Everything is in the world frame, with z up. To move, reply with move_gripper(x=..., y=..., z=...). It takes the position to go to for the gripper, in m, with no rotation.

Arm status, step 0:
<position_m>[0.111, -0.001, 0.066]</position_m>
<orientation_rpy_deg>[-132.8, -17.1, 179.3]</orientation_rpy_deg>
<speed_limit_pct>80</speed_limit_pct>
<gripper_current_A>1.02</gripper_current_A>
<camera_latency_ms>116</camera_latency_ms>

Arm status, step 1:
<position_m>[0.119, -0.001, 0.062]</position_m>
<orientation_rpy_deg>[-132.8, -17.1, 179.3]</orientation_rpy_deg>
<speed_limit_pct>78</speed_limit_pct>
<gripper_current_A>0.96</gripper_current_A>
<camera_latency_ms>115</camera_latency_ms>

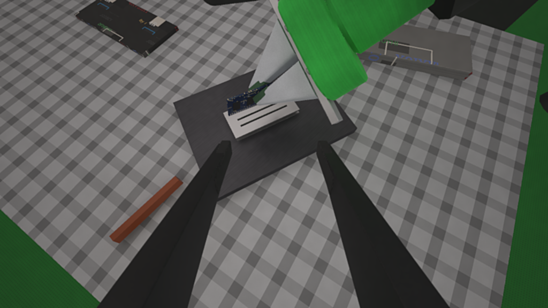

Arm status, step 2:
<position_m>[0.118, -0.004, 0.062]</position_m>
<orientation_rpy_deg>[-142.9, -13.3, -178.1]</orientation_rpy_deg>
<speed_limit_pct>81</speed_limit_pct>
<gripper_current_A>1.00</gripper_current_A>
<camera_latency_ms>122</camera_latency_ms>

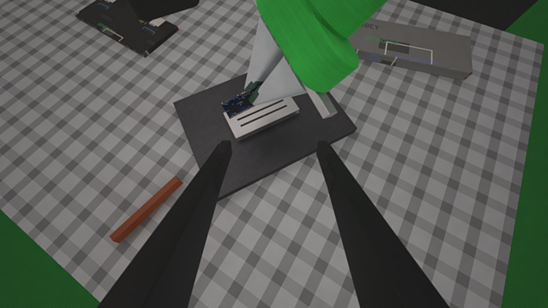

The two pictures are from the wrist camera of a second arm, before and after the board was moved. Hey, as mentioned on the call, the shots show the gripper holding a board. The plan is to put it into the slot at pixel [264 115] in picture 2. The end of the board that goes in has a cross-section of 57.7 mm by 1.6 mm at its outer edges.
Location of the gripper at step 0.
[0.111, -0.001, 0.066]

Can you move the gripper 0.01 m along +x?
move_gripper(x=0.128, y=-0.004, z=0.062)
